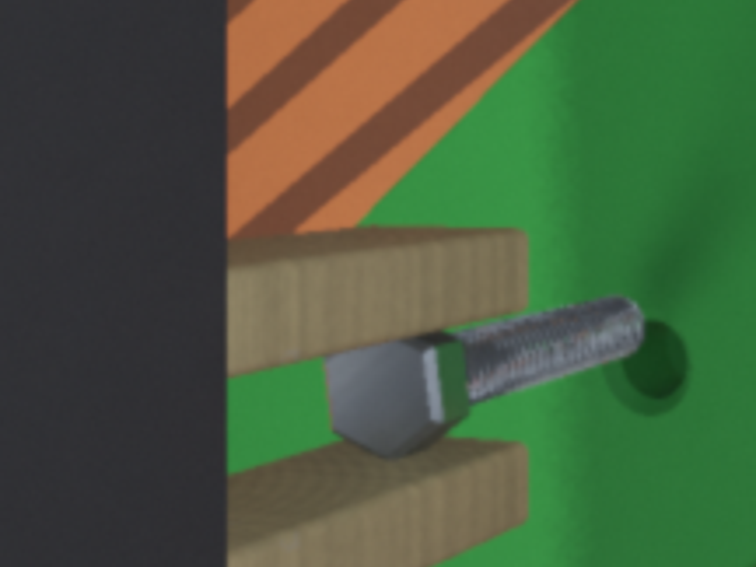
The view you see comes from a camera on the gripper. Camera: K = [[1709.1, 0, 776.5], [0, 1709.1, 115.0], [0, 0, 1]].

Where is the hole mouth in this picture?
x=645, y=361
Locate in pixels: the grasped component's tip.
x=618, y=325
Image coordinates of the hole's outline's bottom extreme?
x=656, y=400
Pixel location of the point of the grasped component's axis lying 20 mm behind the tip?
x=492, y=360
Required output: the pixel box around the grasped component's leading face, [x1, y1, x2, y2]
[590, 294, 646, 356]
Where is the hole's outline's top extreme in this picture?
x=635, y=323
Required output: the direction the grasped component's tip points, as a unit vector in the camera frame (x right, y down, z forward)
[0.34, 0.00, 0.94]
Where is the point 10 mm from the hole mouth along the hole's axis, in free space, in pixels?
x=571, y=384
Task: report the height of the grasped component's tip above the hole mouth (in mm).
2.8
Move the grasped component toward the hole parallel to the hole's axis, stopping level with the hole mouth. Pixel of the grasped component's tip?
x=638, y=320
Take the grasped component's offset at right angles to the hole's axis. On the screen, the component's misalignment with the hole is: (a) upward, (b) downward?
(a) upward
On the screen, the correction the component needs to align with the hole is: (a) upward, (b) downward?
(b) downward
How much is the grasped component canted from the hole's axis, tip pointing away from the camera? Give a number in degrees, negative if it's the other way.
9.9
